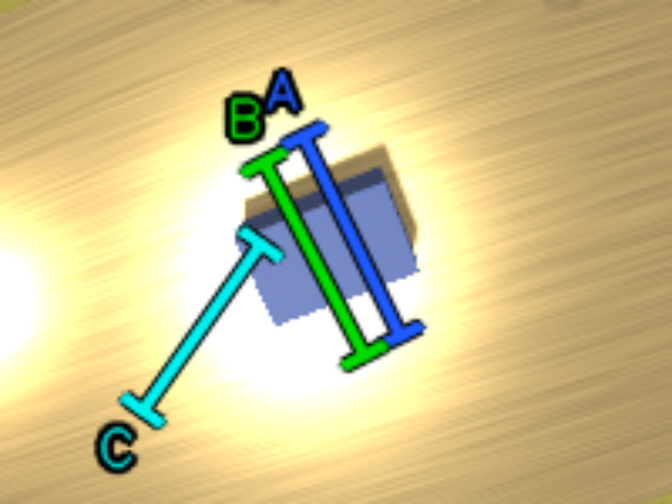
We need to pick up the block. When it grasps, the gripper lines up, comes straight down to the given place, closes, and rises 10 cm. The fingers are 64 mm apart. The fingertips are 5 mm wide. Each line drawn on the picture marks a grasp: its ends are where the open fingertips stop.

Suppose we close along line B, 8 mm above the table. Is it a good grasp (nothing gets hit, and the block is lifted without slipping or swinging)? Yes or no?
Yes
